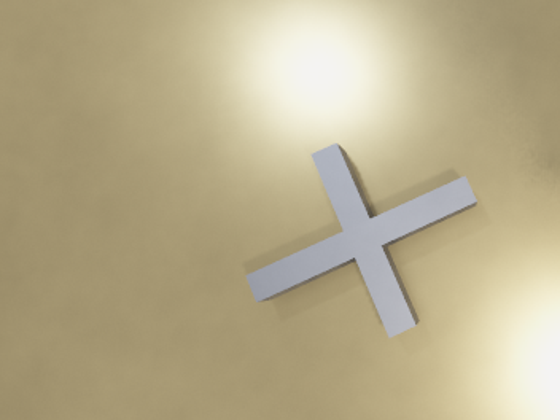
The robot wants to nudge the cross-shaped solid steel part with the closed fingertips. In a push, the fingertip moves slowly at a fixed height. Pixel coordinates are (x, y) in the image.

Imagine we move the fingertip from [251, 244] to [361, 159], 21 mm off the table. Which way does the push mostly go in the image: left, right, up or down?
right

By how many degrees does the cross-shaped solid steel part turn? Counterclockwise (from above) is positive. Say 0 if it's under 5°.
-29
